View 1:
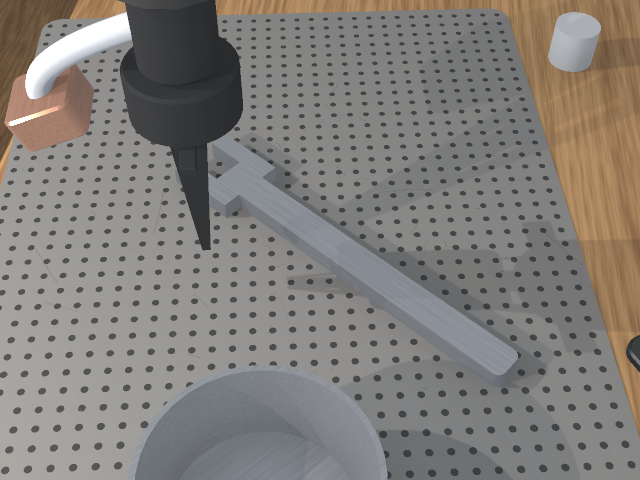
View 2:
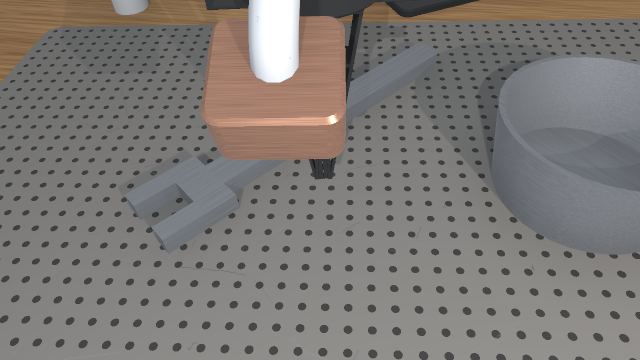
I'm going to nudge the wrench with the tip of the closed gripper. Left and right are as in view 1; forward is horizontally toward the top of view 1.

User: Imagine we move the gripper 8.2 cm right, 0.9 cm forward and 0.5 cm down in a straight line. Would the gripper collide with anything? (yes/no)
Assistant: no
